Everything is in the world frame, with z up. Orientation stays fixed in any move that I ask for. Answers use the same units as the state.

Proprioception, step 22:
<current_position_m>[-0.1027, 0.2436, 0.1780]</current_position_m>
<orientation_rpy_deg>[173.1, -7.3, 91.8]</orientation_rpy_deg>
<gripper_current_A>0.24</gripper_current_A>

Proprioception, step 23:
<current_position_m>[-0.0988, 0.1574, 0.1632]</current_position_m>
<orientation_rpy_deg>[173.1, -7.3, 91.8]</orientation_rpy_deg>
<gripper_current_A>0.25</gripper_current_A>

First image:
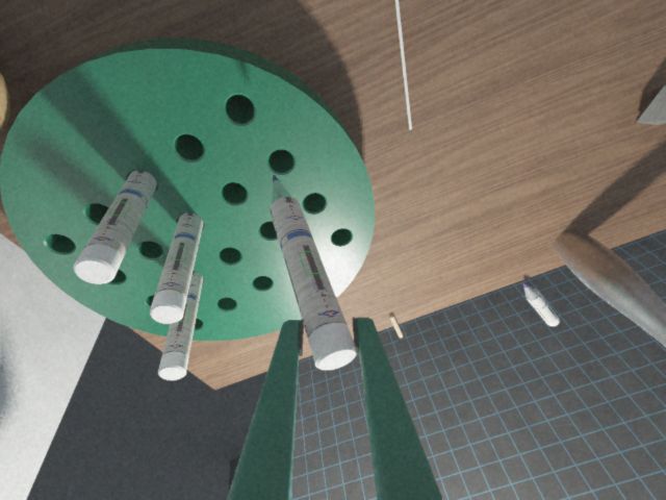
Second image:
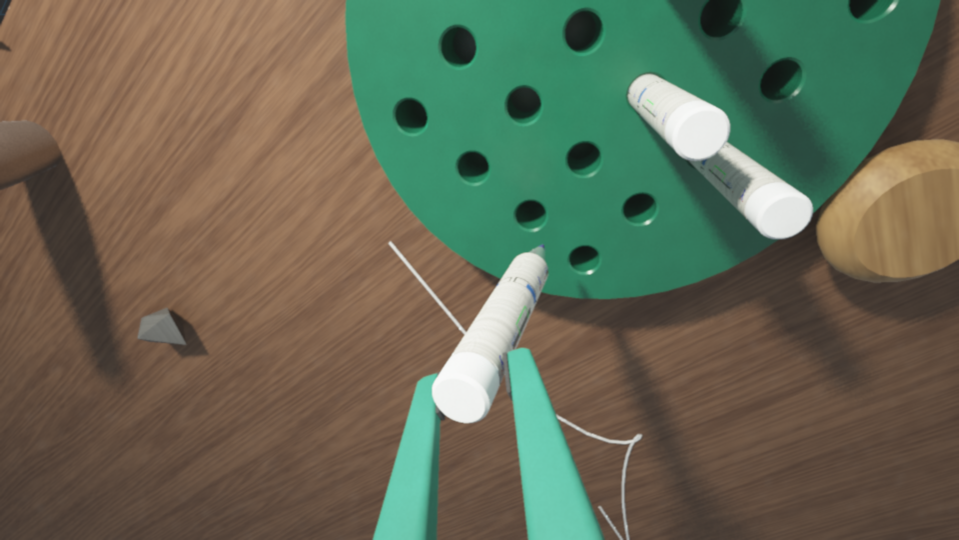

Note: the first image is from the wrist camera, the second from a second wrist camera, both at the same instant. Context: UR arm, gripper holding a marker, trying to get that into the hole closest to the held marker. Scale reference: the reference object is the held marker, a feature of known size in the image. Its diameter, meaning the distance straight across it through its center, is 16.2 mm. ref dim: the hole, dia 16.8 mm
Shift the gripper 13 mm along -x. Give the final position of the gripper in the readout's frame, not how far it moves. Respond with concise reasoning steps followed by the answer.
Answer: Now at [-0.0988, 0.1574, 0.1632]
Move by [-0.0130, 0.0000, 0.0000]
x: -0.0988 - 0.0130 = -0.1118
y: 0.1574 + 0.0000 = 0.1574
z: 0.1632 + 0.0000 = 0.1632
So: [-0.1118, 0.1574, 0.1632]
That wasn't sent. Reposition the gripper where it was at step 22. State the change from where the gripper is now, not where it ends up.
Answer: [-0.0039, 0.0862, 0.0148]
